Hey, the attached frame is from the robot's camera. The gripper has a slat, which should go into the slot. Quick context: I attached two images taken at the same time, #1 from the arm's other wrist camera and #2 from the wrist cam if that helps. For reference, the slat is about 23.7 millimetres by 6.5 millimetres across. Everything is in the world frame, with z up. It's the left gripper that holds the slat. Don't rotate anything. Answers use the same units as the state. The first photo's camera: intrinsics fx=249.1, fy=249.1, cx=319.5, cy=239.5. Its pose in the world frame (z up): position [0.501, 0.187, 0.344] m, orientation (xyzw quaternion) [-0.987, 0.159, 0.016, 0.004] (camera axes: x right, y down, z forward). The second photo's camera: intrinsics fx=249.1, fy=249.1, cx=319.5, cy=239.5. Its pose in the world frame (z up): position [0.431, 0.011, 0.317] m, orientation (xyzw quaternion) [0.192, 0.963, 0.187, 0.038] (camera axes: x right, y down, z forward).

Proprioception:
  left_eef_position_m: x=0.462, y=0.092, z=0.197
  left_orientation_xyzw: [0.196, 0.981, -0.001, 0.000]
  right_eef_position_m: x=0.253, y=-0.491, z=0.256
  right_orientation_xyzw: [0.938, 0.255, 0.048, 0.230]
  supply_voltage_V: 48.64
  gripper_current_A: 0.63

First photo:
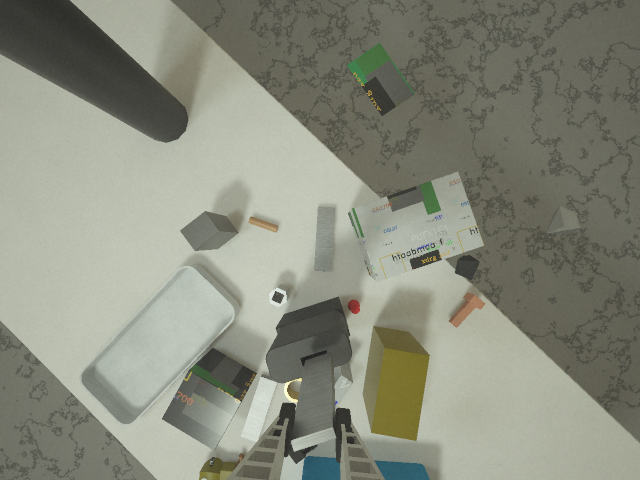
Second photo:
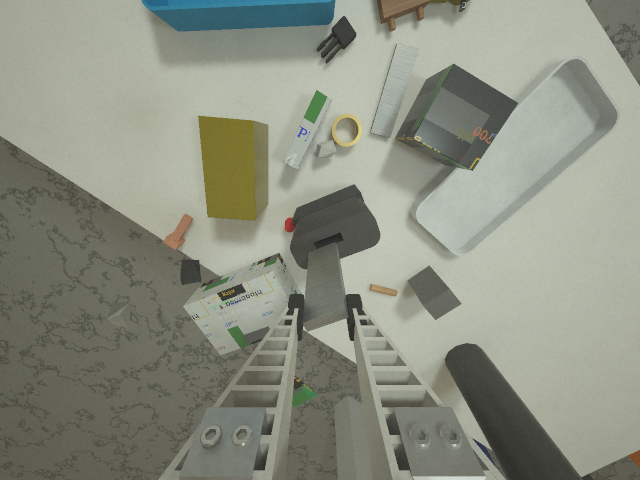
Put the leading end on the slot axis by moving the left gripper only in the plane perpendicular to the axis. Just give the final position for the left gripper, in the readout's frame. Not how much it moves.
x=0.456, y=0.090, z=0.197

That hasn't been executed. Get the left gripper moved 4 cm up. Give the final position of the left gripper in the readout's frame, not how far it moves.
x=0.462, y=0.092, z=0.237

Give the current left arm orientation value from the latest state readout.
[0.196, 0.981, -0.001, 0.000]
